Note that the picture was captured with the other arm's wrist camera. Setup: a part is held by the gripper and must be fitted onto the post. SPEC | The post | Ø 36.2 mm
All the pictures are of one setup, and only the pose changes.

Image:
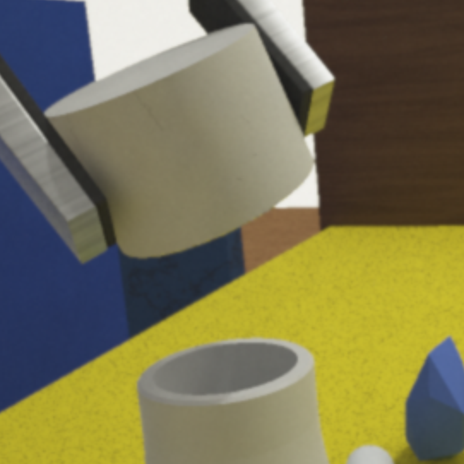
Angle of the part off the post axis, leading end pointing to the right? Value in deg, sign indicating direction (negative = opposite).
20

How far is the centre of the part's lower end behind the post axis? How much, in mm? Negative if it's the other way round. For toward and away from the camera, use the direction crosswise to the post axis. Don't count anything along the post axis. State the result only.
-2.3
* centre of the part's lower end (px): (219, 201)
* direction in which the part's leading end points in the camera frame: [0.34, 0.86, 0.38]

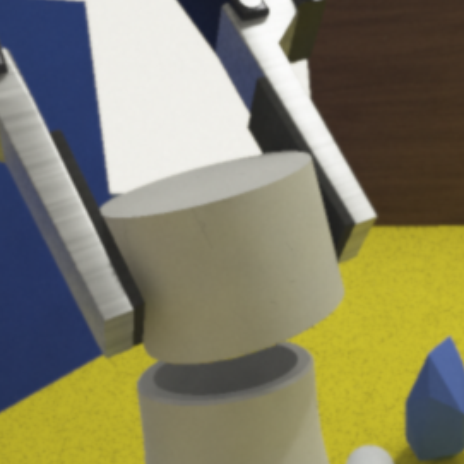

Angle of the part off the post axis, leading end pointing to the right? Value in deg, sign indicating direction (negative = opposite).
10

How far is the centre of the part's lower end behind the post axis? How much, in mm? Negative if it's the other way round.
-2.8
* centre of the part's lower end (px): (246, 315)
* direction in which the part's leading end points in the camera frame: [0.20, 0.94, 0.26]

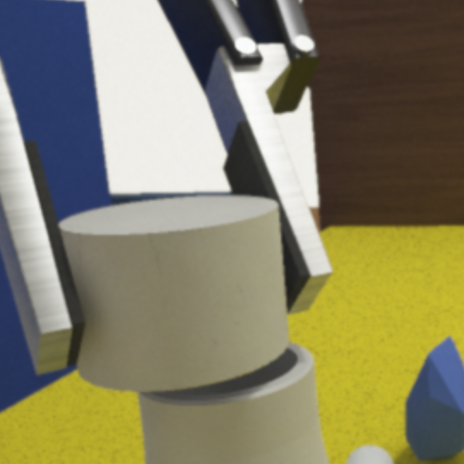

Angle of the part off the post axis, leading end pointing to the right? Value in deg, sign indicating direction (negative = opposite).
-1

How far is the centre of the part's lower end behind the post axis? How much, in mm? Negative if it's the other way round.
-2.0
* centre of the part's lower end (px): (186, 352)
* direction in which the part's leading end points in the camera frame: [0.05, 0.98, 0.17]

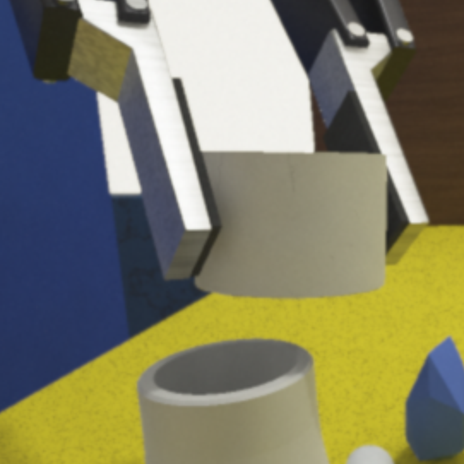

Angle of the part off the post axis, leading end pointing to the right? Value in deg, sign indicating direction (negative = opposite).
-6

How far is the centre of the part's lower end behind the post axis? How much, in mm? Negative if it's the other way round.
9.6
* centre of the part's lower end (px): (291, 283)
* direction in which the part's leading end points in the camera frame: [-0.02, 1.00, 0.06]

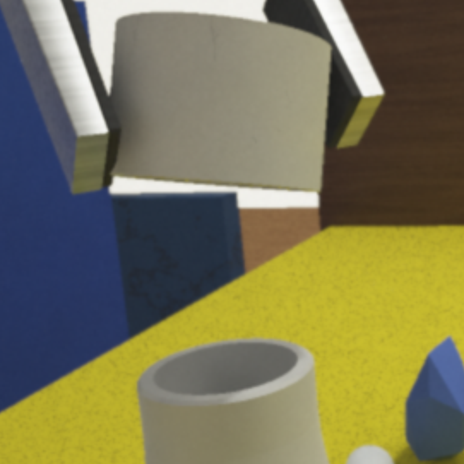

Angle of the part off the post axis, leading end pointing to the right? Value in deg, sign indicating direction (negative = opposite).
-10

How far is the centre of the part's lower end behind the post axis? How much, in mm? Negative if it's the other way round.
-3.7
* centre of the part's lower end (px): (215, 184)
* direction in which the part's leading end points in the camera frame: [-0.07, 1.00, -0.01]

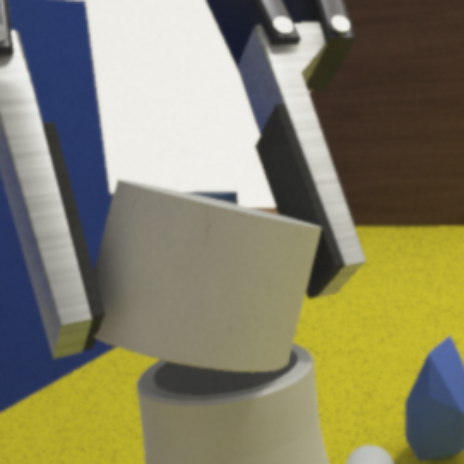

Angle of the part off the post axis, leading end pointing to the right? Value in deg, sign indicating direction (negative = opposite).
-20

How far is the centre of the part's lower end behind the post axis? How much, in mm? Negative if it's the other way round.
-2.5
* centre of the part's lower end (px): (187, 342)
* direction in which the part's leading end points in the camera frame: [-0.24, 0.97, -0.02]

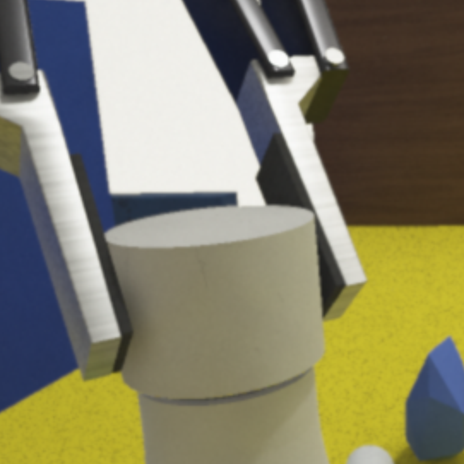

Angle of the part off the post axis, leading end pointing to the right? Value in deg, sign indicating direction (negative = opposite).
0

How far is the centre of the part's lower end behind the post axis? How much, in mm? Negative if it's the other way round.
0.0
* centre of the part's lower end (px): (226, 359)
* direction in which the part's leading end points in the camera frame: [0.06, 0.98, 0.18]

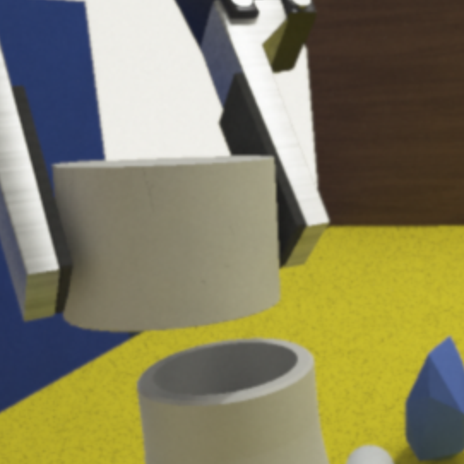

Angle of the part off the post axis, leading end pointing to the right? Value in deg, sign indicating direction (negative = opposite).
-3

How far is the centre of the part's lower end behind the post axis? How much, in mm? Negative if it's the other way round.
-2.8
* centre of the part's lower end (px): (175, 305)
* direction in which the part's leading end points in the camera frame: [0.03, 0.99, 0.10]
